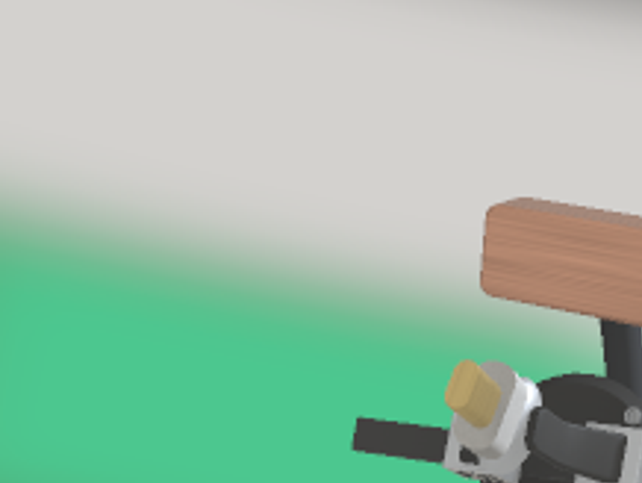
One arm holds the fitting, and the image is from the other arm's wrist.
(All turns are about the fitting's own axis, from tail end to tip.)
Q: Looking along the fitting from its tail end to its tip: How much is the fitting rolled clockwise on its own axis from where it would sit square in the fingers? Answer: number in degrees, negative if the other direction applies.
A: -10
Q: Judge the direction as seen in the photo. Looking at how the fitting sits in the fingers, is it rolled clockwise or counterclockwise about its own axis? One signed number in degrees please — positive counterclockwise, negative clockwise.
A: -10
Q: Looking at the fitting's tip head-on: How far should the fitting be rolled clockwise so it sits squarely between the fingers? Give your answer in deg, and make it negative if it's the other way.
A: -10
